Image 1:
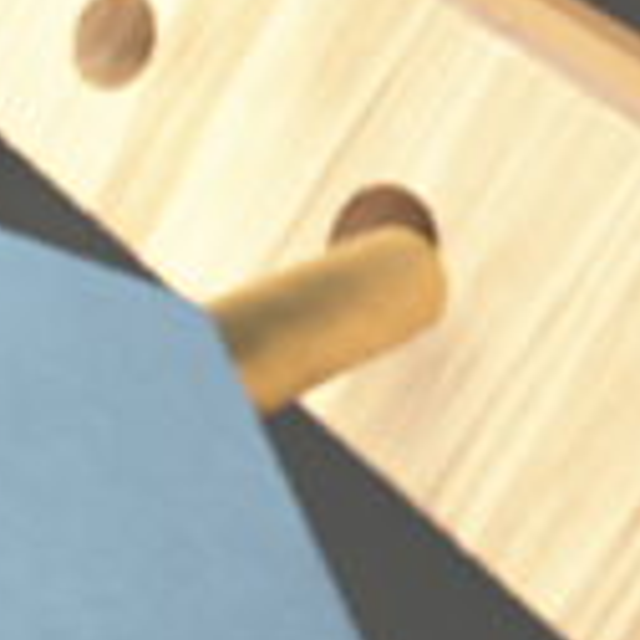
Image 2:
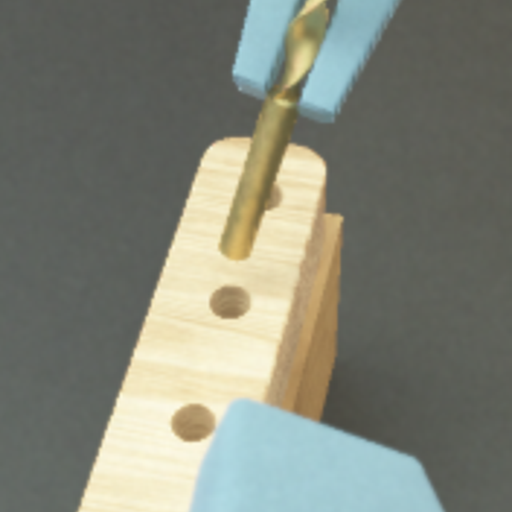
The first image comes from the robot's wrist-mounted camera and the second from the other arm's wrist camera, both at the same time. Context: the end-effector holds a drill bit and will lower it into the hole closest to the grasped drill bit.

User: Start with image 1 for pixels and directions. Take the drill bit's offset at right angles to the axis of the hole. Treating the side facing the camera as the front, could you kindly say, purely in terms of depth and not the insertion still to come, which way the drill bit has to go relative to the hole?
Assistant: Toward the back

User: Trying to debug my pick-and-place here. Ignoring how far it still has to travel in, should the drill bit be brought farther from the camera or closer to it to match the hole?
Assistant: Farther

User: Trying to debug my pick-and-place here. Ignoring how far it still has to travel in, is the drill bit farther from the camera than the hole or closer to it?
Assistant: Closer

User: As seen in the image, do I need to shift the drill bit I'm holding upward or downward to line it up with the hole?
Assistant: upward

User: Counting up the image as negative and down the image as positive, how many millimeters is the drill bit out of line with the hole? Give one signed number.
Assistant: +1.8 mm

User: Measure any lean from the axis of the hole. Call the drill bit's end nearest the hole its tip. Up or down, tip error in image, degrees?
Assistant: Up 17°

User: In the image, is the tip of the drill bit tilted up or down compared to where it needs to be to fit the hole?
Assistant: up

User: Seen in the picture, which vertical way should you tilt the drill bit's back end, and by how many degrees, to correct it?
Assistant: Up, 17°

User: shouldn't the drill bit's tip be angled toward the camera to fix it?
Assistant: yes
